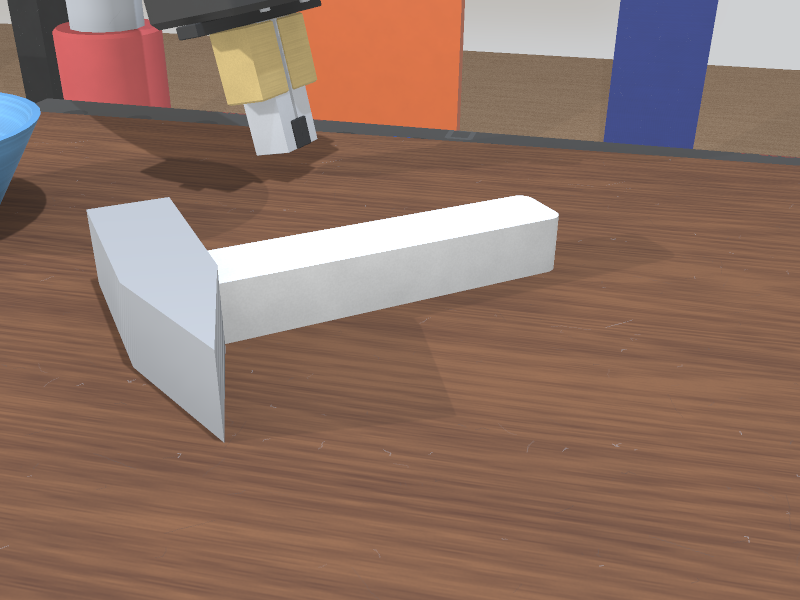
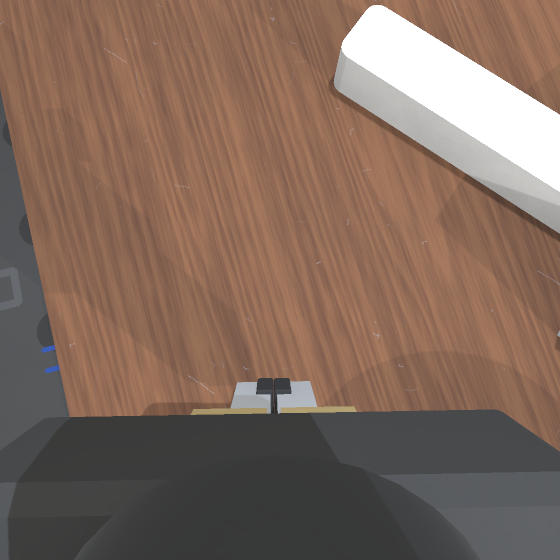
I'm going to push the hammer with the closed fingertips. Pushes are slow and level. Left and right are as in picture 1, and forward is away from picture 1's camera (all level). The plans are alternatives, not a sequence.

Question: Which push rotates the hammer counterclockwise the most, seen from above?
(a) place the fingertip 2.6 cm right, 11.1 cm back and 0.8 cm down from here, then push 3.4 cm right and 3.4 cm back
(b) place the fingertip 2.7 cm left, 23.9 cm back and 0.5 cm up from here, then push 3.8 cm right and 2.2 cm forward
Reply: (b)

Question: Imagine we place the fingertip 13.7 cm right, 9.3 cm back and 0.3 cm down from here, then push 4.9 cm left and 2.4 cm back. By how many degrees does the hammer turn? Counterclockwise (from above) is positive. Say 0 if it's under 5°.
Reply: 0

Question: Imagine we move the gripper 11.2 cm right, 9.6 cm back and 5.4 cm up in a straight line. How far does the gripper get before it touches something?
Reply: All the way

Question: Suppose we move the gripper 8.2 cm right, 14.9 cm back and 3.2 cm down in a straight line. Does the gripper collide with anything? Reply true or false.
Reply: true
